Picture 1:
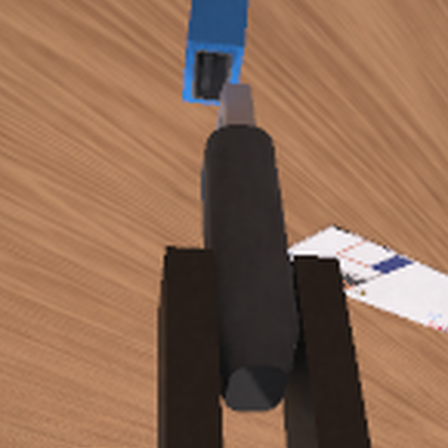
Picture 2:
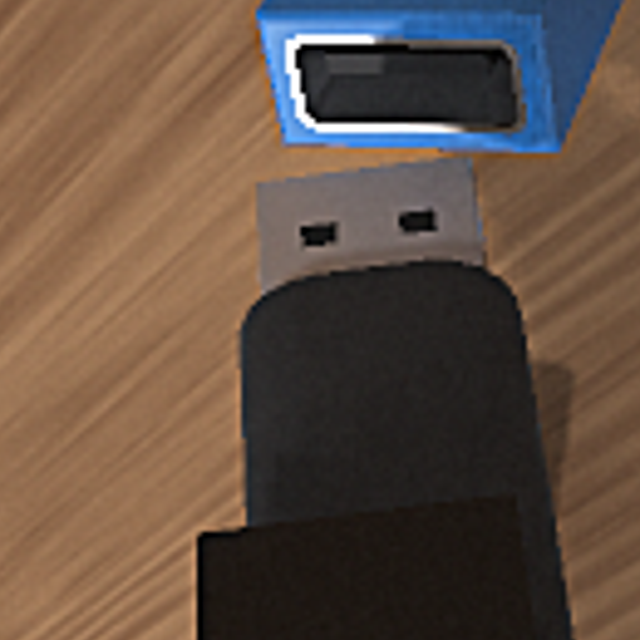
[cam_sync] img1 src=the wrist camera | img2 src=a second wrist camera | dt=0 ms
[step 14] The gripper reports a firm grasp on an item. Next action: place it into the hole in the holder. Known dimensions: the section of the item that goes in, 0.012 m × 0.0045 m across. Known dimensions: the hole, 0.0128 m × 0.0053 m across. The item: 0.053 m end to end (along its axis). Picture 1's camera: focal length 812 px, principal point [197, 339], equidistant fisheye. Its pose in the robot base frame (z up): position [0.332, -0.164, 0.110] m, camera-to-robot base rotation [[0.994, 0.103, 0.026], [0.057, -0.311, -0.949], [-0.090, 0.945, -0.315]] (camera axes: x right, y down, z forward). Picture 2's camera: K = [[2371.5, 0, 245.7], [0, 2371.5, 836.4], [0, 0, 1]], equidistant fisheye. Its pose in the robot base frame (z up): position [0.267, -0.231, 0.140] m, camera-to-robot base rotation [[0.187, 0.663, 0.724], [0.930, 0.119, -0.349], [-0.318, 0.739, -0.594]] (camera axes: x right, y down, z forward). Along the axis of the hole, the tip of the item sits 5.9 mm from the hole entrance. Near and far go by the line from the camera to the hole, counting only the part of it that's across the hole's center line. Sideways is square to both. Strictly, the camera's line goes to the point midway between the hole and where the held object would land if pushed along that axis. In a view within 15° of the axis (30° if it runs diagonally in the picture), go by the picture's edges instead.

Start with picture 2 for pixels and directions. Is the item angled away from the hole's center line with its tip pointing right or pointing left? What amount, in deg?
Left, 19 degrees
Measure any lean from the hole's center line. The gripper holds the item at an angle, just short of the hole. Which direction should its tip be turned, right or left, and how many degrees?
Right, 19 degrees
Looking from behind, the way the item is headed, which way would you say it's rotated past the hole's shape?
Clockwise.
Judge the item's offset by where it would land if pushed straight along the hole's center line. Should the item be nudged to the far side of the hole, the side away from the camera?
No
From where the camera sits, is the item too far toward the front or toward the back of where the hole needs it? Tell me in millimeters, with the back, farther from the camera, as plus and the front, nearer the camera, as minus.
+4 mm
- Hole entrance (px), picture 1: [211, 76]
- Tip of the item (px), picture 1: [231, 113]
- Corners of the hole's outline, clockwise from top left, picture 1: [198, 51], [231, 54], [224, 100], [193, 97]
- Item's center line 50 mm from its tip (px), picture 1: [254, 368]
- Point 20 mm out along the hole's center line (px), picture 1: [200, 182]
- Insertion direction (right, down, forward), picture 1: [0.09, -0.94, 0.32]
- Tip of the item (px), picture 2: [367, 197]
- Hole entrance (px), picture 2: [405, 84]
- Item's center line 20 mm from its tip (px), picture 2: [392, 440]
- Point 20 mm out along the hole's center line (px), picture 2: [298, 288]
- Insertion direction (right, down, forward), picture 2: [0.32, -0.74, 0.59]
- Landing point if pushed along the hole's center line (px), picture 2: [396, 141]
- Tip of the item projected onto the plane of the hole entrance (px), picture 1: [234, 83]
